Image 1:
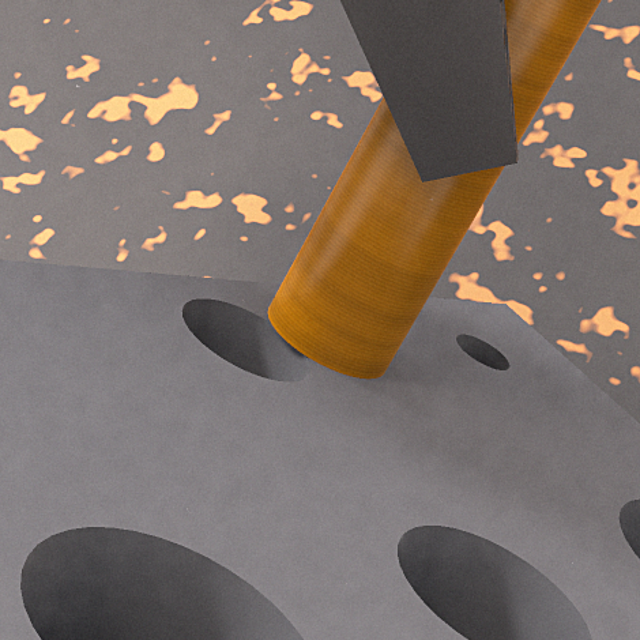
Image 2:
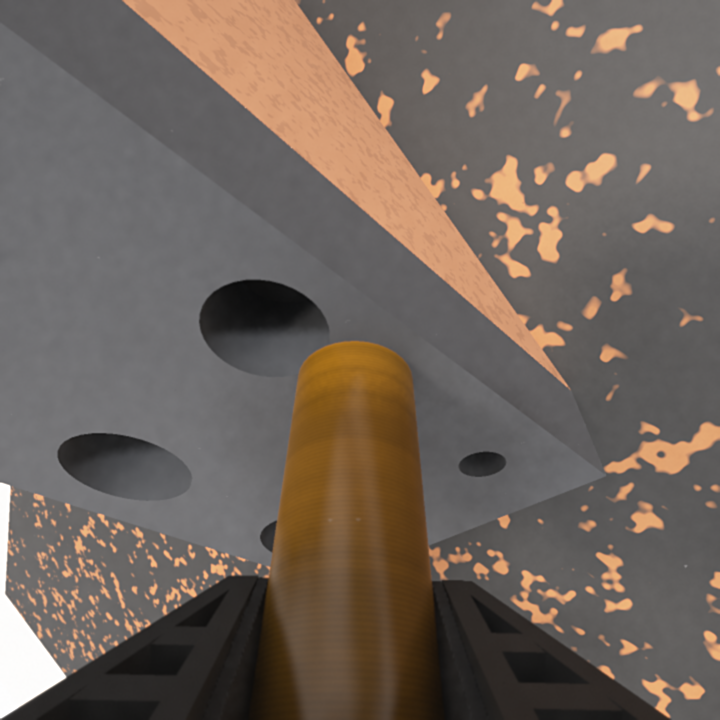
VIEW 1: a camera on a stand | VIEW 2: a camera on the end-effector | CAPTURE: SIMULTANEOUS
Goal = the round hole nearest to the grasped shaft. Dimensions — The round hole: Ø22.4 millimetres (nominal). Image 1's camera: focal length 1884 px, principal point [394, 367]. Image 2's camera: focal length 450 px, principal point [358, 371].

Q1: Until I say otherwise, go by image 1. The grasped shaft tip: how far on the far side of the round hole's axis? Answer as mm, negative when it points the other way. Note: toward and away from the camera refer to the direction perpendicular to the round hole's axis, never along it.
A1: 16
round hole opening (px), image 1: [246, 339]
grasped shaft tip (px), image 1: [327, 339]
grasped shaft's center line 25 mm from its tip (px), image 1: [398, 213]
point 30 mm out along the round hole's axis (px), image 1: [333, 179]
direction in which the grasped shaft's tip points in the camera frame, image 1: [-0.47, 0.80, 0.36]
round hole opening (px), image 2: [265, 333]
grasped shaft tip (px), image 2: [355, 383]
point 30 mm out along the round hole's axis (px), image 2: [228, 489]
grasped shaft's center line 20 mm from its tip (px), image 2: [353, 474]
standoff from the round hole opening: 0 mm
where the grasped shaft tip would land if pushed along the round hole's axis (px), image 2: [355, 382]
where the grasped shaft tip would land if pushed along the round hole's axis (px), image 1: [327, 340]
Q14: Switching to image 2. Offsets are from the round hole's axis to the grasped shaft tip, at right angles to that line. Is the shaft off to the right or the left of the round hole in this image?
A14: The right
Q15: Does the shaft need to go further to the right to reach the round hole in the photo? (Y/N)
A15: N
